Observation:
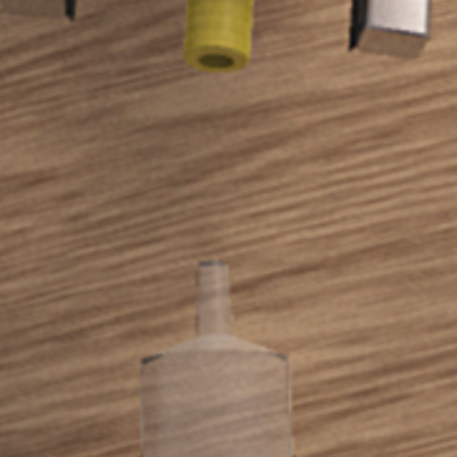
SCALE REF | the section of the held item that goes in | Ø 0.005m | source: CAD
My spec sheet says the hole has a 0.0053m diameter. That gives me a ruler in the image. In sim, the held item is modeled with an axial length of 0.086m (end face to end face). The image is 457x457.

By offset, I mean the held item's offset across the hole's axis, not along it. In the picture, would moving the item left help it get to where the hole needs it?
Yes

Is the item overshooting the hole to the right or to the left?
right

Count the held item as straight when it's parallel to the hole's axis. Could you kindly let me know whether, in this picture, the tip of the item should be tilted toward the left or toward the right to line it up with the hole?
The tip should be tilted toward the right.

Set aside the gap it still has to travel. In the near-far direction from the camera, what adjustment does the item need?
Move it farther from the camera.

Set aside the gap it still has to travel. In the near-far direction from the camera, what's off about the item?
It's too near the camera.

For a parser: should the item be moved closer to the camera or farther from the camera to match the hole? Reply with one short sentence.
It should be moved farther from the camera.
